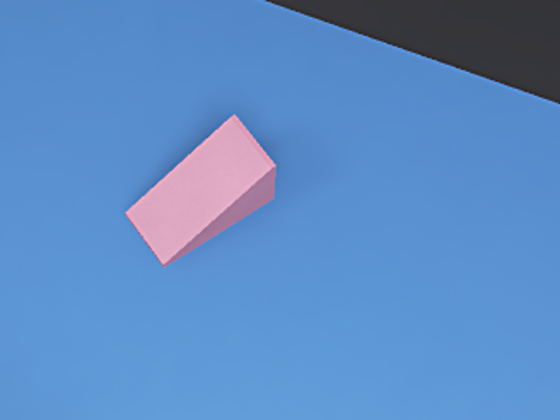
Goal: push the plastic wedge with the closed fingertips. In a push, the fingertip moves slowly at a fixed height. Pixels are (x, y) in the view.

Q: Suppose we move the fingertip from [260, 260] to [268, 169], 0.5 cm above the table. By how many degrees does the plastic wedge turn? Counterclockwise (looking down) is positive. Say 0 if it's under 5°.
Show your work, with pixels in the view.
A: In the view, it goes mostly up.
The center of mass is at [214, 187]. Projected to the push's height, it's at [214, 192].
The push's line passes right of the center of mass.
Pushing up, right of the center of mass, turns it counterclockwise.
Answer: 35
